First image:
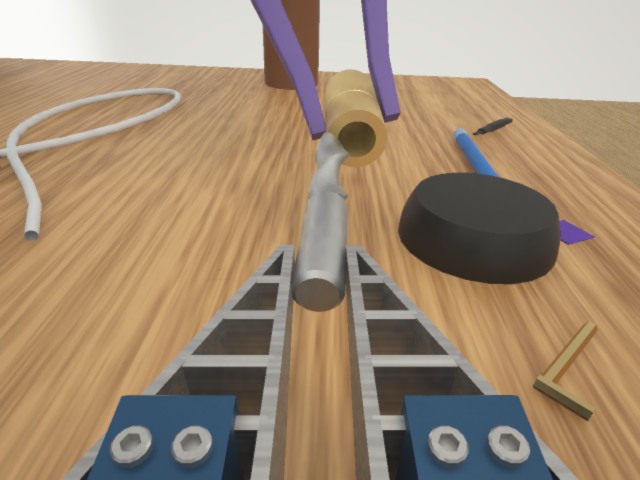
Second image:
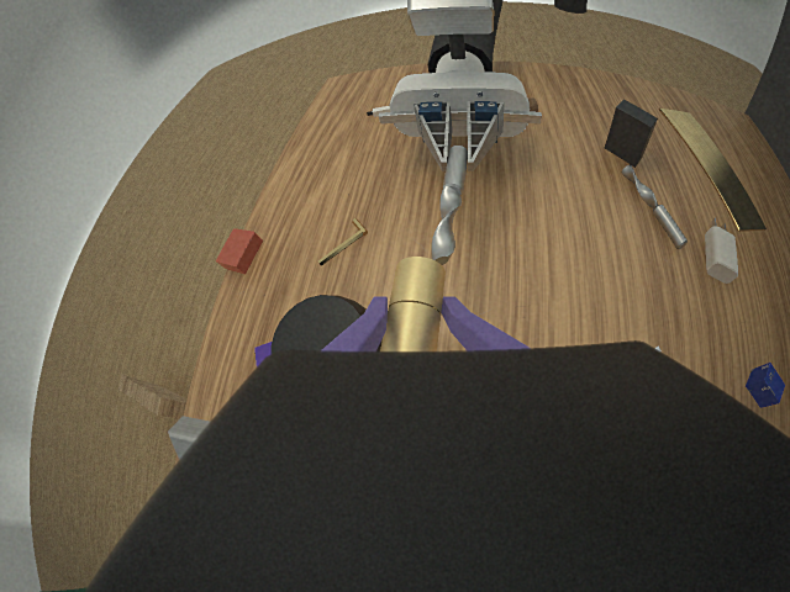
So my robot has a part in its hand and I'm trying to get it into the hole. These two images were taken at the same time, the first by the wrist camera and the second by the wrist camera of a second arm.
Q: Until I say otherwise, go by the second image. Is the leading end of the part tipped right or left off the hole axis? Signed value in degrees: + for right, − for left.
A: -4
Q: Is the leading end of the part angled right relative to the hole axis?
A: no
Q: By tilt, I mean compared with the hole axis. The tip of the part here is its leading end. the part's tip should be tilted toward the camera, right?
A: yes
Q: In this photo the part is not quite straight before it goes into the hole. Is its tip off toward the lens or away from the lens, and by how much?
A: Away from the lens, 3°
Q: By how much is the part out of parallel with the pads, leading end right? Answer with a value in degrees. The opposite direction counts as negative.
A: -4
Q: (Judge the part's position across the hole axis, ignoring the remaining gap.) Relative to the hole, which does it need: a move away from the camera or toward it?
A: away
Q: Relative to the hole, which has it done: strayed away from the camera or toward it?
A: toward
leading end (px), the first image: (333, 145)
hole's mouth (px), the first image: (356, 139)
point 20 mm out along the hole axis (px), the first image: (360, 161)
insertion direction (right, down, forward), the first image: [0.00, -0.60, 0.80]
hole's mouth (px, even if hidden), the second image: (420, 270)
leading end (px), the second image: (440, 261)
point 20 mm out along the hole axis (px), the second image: (425, 239)
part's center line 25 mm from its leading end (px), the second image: (447, 223)
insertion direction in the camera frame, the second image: [-0.16, 0.88, -0.45]
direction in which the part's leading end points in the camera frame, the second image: [-0.22, 0.89, -0.40]
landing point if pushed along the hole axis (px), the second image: (439, 271)
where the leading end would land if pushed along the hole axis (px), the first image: (333, 139)
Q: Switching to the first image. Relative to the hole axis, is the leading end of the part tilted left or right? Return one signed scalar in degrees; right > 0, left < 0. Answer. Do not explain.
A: 4
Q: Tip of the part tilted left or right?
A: Right
